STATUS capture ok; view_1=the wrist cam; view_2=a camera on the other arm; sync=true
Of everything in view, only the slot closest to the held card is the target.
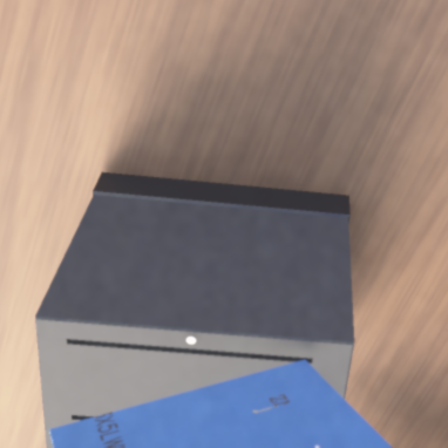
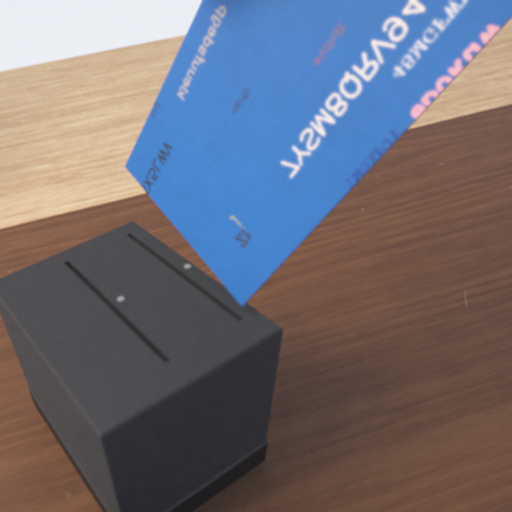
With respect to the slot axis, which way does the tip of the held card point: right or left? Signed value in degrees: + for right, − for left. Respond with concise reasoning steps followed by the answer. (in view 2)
Tip at (180, 232)
50 mm back along its center line: (296, 54)
If it were straight, that would be at (172, 21)
The difference has a component of 123.2 px right
At about 5.05 px/mm, that's 123.2 / 5.05 = 24.4 mm
Its tail end leans asin(24.4 / 50) = 29° that way, so its tip points left
=> -29
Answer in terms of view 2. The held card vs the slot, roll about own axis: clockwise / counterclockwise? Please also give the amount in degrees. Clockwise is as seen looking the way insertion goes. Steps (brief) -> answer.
Across its tip, its midline runs from (128, 170) to (238, 302)
Matched to the slot, that would run from (135, 169) to (231, 304)
So it's rolled about 6° counterclockwise
=> counterclockwise, 6°
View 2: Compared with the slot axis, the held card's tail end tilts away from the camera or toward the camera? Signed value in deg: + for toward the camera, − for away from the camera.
8
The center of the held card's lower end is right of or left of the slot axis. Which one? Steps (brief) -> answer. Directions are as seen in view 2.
Tip at (180, 232), slot at (177, 271)
Gap along the axis ≈ 13.5 mm
Pushed straight in, it lands at (182, 271)
Its miss has a component of 4.1 px right
Scale that way ≈ 3.4 px/mm
Offset = 4.1 / 3.4 = 1.2 mm
=> right
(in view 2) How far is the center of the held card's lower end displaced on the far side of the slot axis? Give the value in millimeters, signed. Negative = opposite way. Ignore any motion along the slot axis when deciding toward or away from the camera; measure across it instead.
-0.2
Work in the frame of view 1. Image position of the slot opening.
(190, 351)
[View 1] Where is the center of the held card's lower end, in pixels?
(185, 393)
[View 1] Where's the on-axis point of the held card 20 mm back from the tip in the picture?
(213, 440)
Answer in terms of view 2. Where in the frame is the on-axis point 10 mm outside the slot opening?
(176, 243)
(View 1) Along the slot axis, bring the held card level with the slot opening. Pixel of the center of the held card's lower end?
(194, 348)
